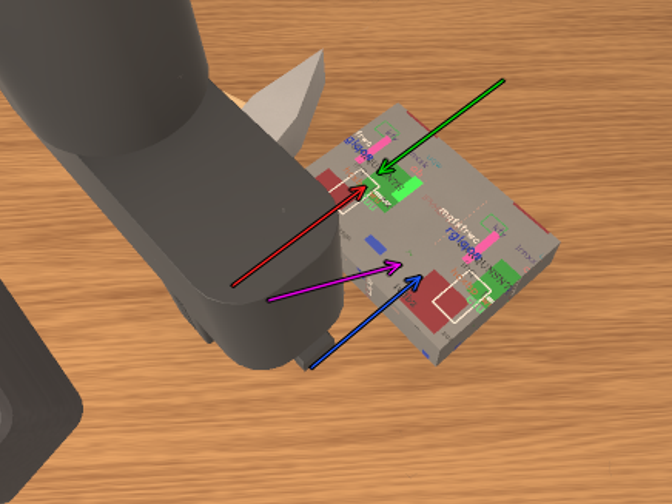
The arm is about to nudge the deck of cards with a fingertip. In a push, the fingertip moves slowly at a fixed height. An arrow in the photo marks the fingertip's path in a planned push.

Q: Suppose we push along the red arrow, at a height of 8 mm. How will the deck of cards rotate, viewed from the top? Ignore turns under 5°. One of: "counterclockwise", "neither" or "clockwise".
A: clockwise
